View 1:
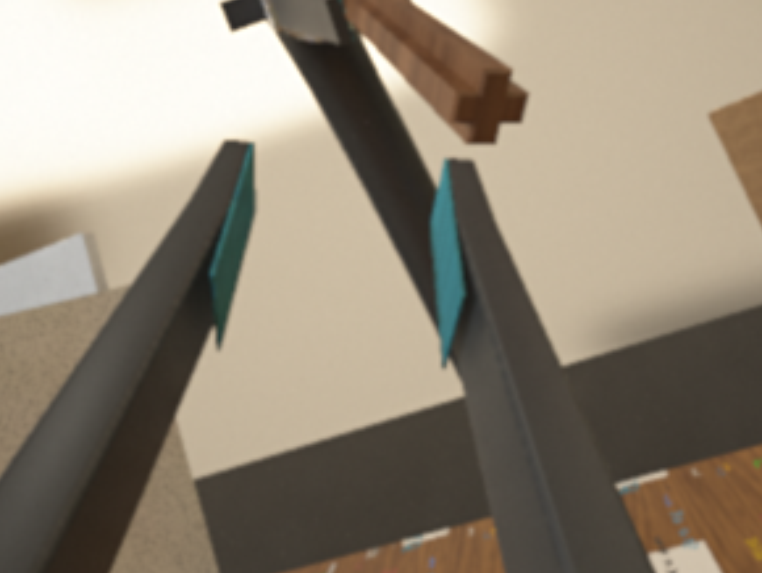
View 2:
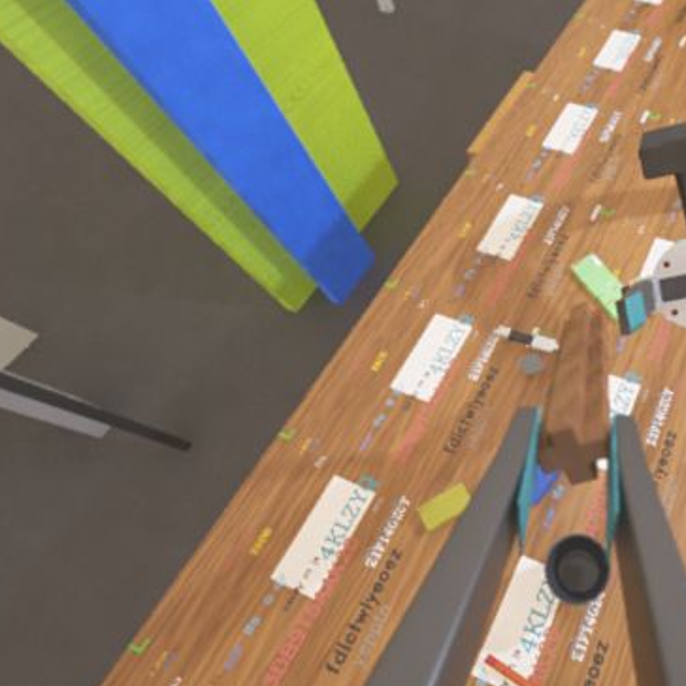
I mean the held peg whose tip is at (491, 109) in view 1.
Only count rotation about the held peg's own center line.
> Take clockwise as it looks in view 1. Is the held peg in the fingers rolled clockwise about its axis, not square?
Yes
